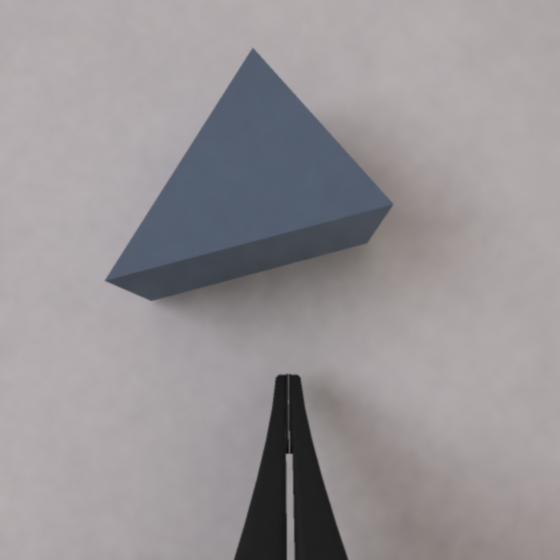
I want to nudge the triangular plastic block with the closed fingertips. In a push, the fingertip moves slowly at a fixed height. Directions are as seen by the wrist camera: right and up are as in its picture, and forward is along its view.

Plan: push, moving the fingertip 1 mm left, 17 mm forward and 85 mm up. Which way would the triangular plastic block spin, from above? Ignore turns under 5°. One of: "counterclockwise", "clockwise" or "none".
counterclockwise

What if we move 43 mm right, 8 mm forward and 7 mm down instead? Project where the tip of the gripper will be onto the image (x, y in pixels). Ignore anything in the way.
(400, 392)

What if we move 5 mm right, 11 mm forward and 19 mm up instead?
(300, 321)

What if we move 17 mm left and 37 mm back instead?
(228, 411)
